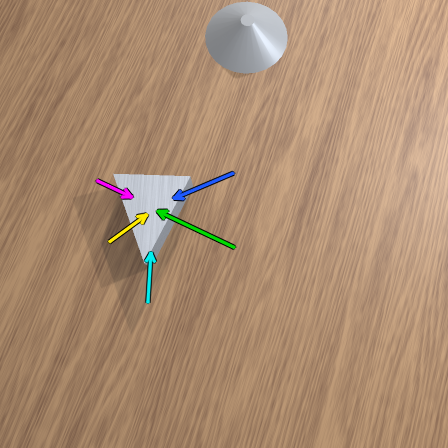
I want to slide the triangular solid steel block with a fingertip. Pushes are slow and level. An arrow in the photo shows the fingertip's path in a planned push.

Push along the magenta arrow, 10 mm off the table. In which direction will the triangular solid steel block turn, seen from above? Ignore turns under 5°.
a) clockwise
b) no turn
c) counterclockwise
a
